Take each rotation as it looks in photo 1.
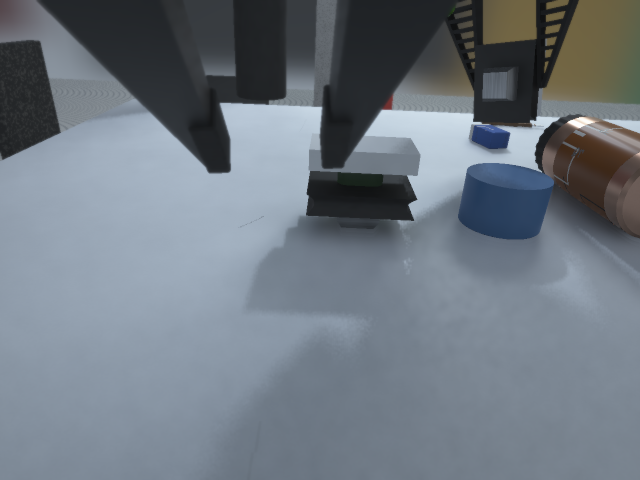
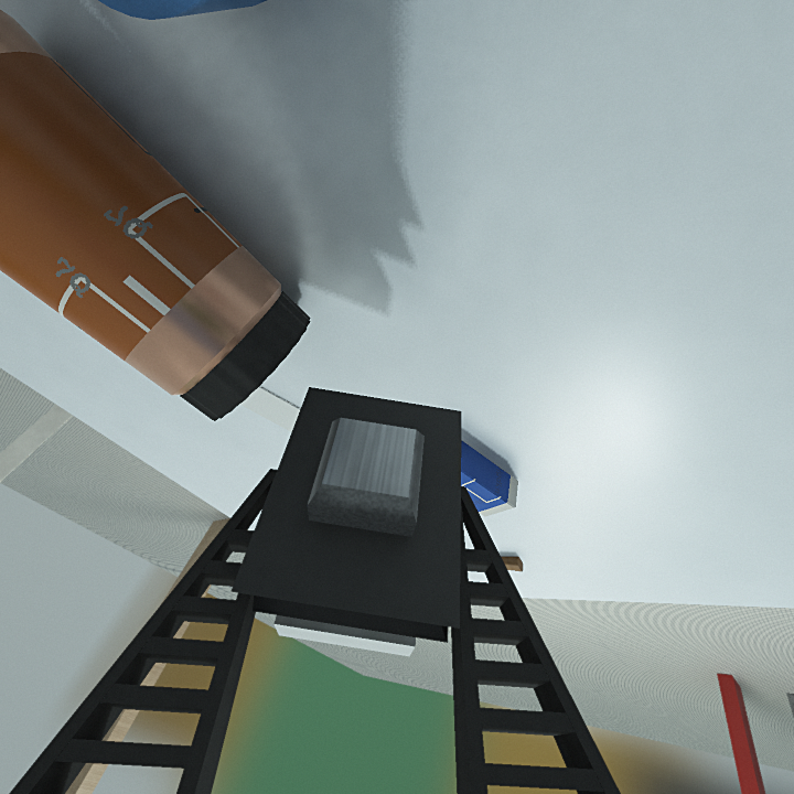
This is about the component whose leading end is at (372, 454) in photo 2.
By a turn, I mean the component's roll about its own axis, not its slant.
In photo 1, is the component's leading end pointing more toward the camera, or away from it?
Toward
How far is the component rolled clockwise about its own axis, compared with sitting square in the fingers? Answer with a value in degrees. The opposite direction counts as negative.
+4
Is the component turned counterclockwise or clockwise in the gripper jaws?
Clockwise
